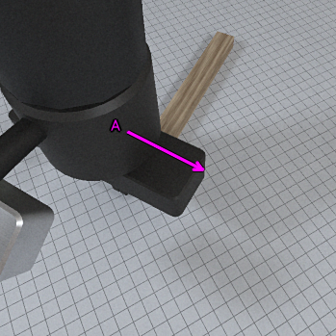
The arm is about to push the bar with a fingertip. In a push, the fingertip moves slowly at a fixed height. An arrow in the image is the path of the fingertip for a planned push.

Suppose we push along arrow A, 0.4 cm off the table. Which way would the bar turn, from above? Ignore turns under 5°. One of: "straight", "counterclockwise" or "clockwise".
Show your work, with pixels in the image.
The push goes from [128, 132] to [202, 169].
In the image, it goes mostly right.
The center of mass is at [189, 96].
The push's line passes below the center of mass.
Pushing right, below the center of mass, turns it counterclockwise.
Answer: counterclockwise
